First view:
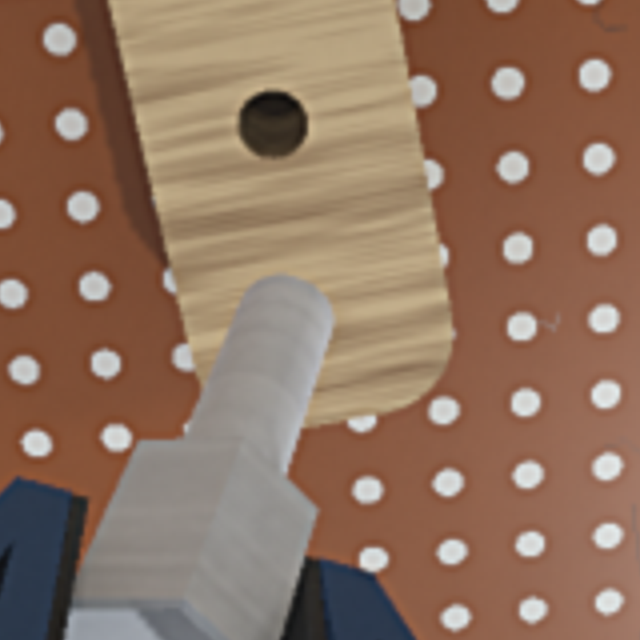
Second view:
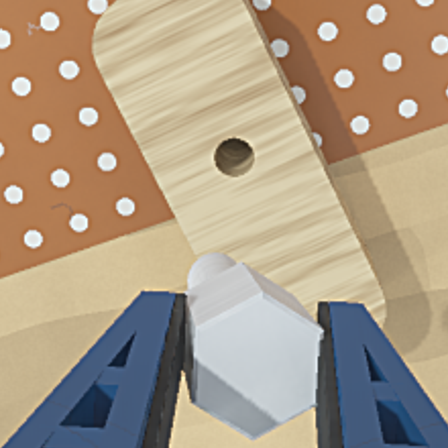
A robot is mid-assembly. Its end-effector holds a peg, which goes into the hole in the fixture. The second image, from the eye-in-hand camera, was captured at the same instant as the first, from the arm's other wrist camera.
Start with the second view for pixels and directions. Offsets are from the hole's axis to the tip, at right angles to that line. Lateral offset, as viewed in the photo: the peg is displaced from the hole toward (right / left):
Left
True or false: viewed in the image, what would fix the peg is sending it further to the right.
True
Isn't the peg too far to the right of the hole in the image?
No
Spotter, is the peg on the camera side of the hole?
No
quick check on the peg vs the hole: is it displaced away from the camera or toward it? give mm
away from the camera, 0.9 mm
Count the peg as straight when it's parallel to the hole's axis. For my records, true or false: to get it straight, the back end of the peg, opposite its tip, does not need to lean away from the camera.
False
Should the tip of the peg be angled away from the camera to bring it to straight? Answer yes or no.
no
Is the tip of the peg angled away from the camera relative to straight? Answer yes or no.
yes
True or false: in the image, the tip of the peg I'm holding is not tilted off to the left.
False
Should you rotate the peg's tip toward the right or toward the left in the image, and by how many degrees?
Toward the right, 7°
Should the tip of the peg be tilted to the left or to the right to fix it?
The tip should be tilted to the right.
